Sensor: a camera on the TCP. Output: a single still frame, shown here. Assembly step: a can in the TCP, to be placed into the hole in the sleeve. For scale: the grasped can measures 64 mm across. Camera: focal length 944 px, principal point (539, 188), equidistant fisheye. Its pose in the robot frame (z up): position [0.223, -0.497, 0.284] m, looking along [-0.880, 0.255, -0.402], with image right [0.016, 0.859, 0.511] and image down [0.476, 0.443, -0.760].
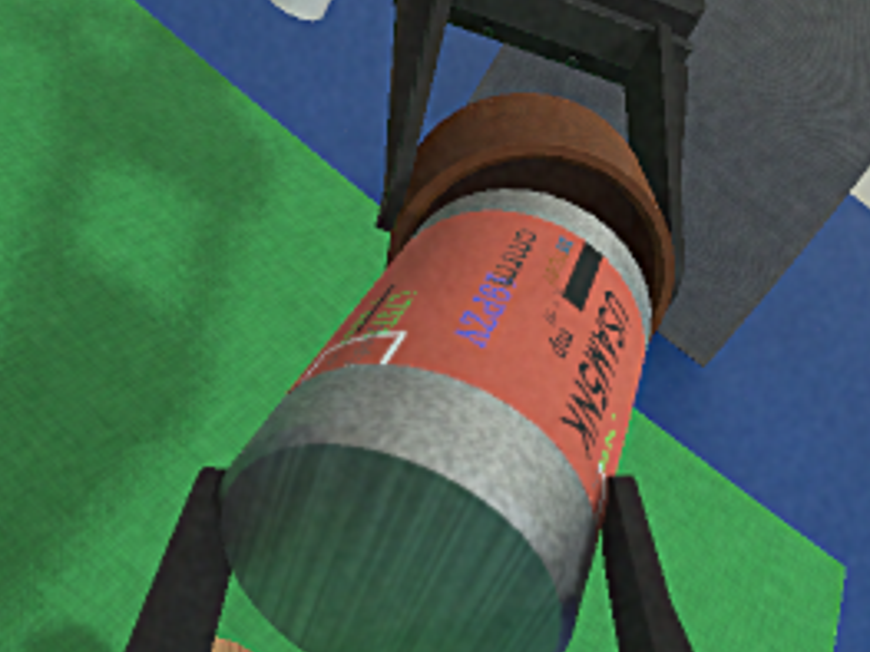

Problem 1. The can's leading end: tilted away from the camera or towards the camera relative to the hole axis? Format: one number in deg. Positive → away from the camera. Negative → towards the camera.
+2
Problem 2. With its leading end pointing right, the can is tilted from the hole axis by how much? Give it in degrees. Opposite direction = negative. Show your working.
Leading end at (523, 306)
50 mm back along its center line: (464, 423)
If it were straight, that would be at (536, 428)
The difference has a component of 70.7 px left
At about 4.94 px/mm, that's 70.7 / 4.94 = 14.3 mm
Its tail end leans asin(14.3 / 50) = 17° that way, so its leading end points right
=> +17
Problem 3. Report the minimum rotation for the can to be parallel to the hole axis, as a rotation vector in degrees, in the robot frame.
[-2, -8, 14]
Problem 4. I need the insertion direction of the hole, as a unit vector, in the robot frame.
[-0.99, 0.01, -0.11]
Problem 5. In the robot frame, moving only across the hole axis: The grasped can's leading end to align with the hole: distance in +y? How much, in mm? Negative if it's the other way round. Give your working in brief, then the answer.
Move right ≈ 2.7 mm, along [-0.06, 0.81, 0.58]
Move away from the camera ≈ -1.1 mm, along [0.10, 0.59, -0.80]
y: 2.7 × 0.81 + -1.1 × 0.59 = 1.5 mm
=> +1.5
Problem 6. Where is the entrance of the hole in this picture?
(531, 281)
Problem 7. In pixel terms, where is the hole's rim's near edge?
(518, 162)
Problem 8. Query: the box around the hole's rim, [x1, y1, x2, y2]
[403, 162, 656, 386]
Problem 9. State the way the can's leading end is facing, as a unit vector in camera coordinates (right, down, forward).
[0.22, -0.37, 0.90]
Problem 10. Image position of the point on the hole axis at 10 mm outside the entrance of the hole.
(533, 300)
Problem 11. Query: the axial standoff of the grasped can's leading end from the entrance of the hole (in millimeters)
10.5 mm
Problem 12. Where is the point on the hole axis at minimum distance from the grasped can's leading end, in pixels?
(533, 301)
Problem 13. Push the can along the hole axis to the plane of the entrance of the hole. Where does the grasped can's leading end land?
(521, 285)
